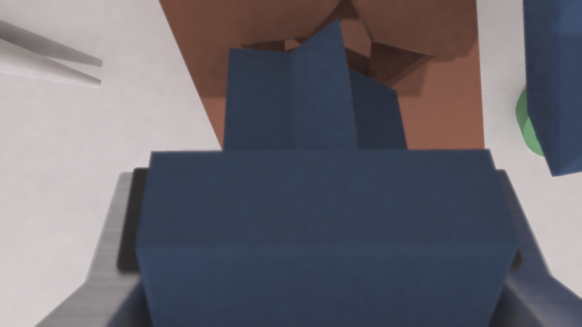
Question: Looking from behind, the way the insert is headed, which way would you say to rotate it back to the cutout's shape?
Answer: Counterclockwise.
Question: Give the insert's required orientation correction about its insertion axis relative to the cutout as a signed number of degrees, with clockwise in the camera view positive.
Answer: -14°
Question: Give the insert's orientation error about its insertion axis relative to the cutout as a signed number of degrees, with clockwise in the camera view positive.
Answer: 14°
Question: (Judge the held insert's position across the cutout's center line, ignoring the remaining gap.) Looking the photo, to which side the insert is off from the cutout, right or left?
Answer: Left
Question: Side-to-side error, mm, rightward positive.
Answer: -6.3 mm
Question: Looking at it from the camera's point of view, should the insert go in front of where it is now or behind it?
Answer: front
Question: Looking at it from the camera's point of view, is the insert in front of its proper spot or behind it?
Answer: behind
